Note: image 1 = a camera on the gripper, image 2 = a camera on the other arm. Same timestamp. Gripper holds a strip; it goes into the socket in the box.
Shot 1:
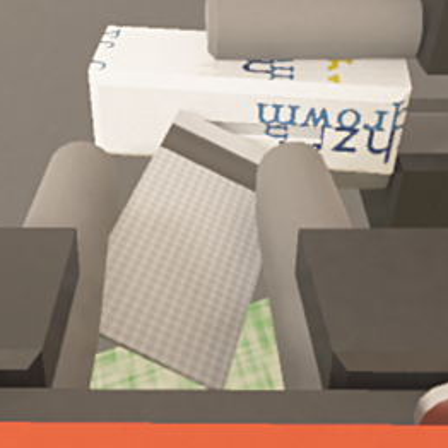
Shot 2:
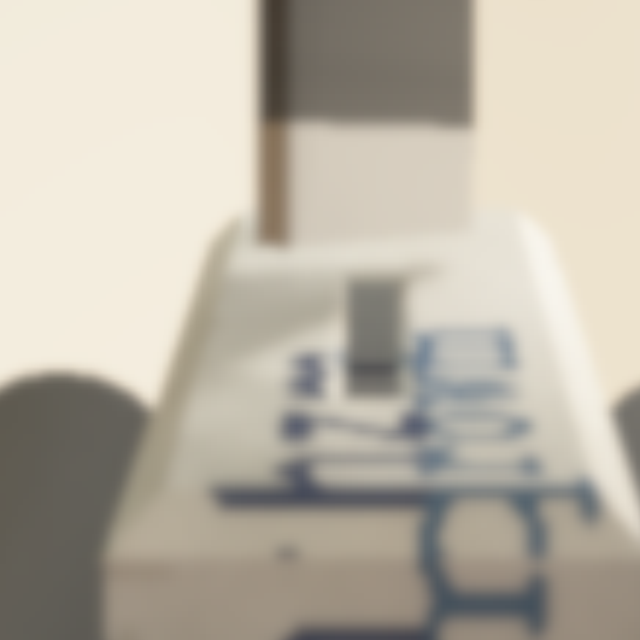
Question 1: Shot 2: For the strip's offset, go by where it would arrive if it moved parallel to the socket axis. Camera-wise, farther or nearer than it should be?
Farther
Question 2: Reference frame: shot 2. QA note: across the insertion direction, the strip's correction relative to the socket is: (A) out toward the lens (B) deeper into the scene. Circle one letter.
A
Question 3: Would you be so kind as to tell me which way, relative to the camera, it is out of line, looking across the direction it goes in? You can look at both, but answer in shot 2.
Away from the camera
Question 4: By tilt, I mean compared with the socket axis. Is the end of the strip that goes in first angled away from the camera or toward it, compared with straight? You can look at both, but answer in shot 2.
toward
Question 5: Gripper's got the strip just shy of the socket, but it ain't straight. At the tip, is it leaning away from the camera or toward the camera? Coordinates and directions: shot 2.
Toward
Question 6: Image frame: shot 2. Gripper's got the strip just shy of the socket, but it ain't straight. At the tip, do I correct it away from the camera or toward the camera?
Away
